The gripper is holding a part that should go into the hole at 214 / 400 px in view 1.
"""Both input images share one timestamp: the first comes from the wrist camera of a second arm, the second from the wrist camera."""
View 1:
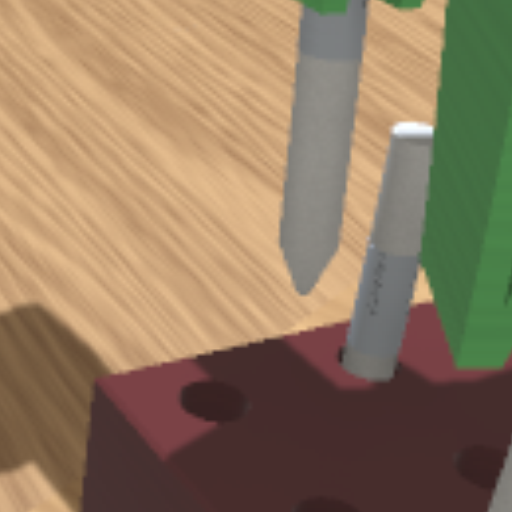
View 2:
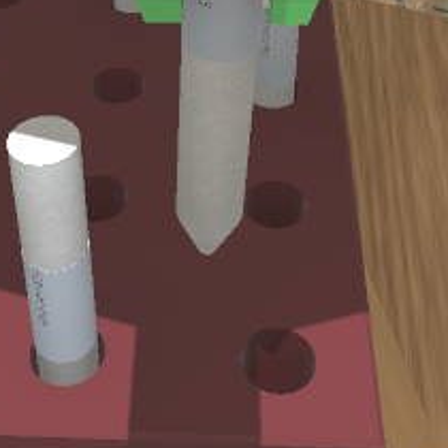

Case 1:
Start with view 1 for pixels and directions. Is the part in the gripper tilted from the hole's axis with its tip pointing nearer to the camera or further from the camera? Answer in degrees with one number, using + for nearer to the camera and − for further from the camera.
1
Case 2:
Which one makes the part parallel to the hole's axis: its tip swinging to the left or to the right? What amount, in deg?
Left, 4°
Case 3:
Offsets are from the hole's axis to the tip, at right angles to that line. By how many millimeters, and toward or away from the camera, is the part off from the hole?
4.4 mm away from the camera.
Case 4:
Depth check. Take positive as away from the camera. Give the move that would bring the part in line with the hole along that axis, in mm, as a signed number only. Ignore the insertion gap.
-4.4
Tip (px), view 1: (302, 291)
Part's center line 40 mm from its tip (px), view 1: (331, 37)
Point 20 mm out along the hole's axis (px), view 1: (232, 291)
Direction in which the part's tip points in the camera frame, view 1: [-0.04, 0.87, 0.49]
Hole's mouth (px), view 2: (278, 360)
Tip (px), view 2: (206, 248)
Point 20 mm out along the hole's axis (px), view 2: (284, 267)
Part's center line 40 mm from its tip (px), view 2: (221, 24)
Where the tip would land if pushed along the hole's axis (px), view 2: (206, 338)
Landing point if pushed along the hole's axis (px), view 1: (281, 397)
